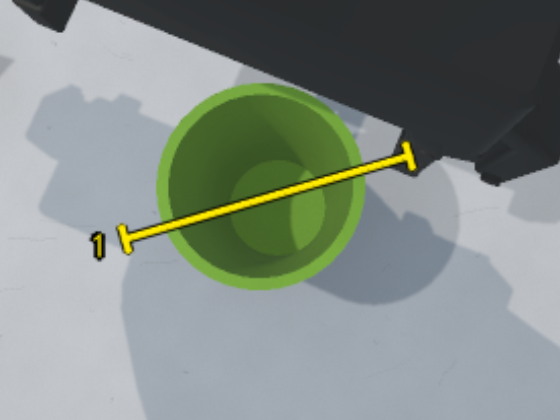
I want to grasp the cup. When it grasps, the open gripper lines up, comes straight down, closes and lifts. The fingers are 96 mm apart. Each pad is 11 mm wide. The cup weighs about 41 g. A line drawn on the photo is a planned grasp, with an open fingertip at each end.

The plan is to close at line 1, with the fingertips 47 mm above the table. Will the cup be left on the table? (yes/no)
no
